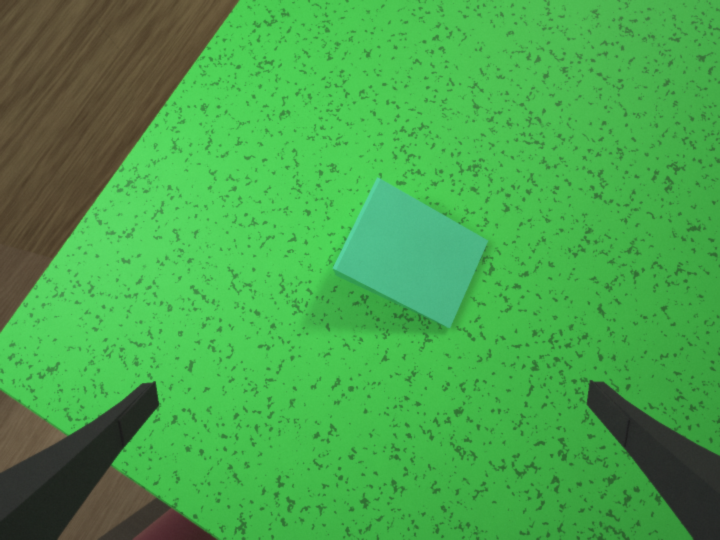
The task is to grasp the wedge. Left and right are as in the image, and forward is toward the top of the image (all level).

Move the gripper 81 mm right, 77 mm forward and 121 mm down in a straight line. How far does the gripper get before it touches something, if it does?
All the way
